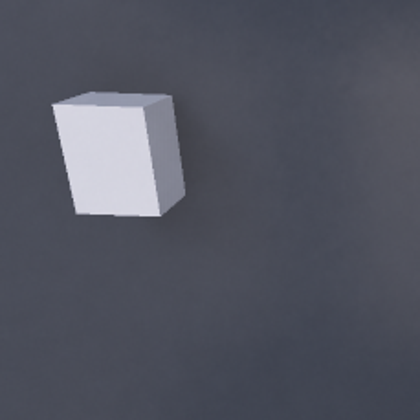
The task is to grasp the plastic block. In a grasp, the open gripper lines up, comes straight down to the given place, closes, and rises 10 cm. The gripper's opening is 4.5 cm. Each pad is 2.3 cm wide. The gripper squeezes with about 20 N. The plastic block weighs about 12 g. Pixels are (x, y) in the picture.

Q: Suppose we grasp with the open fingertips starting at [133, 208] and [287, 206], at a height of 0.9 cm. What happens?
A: A finger hits the plastic block on the way in.
